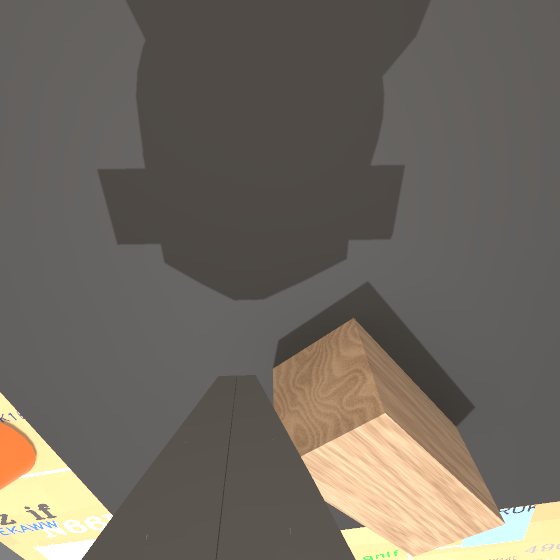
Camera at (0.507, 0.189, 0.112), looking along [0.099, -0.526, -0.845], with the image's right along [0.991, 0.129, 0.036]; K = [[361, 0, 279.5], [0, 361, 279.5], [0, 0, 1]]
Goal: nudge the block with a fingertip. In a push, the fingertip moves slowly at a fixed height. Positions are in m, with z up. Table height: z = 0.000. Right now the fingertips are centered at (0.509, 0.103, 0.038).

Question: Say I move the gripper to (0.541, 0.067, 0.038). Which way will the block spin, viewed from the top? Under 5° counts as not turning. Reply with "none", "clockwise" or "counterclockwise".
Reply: counterclockwise

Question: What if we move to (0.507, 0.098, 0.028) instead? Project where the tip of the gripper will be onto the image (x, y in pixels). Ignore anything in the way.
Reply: (235, 377)
